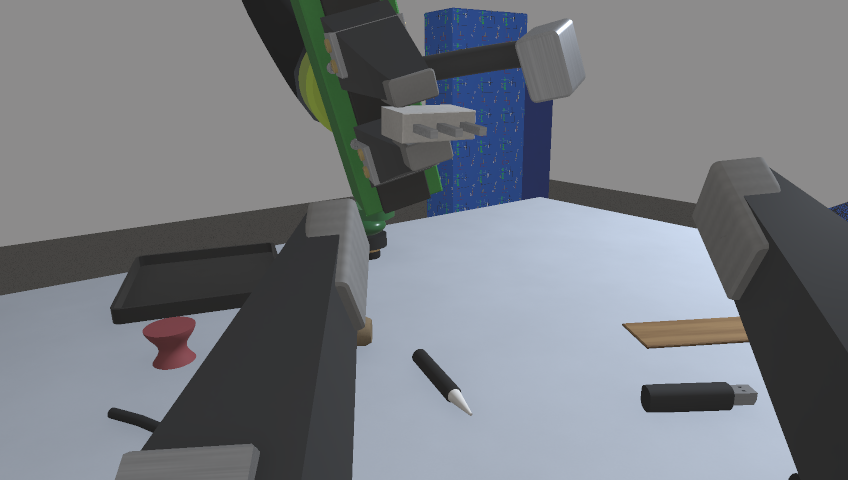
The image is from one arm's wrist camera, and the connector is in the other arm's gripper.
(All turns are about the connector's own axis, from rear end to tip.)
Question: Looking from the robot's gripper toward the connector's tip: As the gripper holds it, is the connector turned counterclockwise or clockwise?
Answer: counterclockwise
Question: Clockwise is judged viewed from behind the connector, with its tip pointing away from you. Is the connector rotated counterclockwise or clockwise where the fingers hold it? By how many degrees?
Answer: counterclockwise, 16 deg
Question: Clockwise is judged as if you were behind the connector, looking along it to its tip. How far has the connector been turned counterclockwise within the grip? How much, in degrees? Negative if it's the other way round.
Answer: 16
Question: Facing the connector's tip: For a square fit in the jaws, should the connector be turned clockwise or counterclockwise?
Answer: counterclockwise
